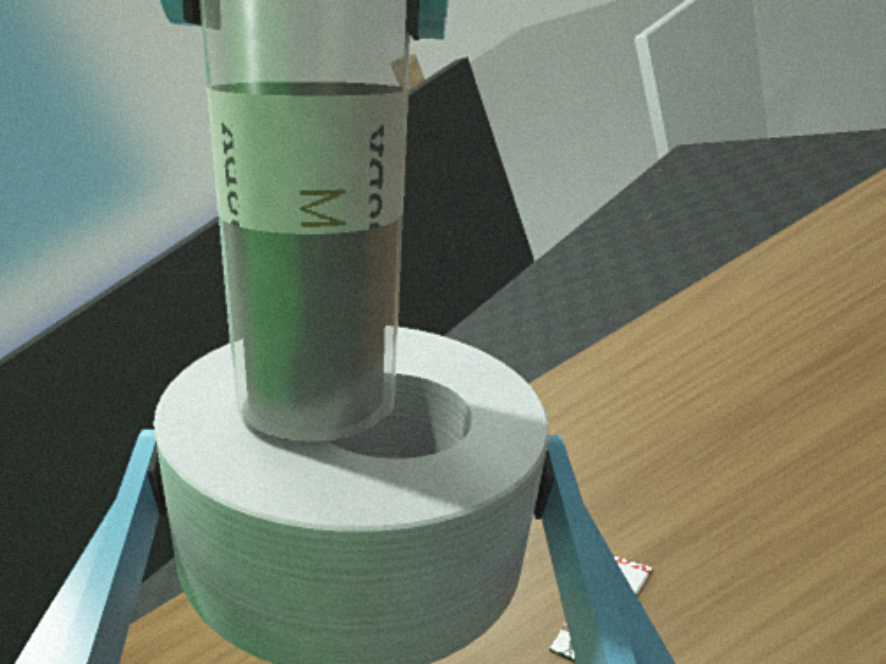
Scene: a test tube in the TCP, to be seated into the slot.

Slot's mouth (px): (390, 411)
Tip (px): (315, 404)
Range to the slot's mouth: 12.0 cm
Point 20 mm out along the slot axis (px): (395, 305)
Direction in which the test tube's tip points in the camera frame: [-0.01, 0.87, 0.50]
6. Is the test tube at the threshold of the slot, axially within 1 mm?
Yes
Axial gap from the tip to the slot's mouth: 0.7 mm
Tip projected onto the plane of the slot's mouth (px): (315, 408)
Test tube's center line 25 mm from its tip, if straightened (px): (314, 268)
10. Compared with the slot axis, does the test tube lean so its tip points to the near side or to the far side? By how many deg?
2° to the near side
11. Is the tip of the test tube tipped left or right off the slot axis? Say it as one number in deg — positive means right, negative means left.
1
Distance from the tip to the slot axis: 13.2 mm
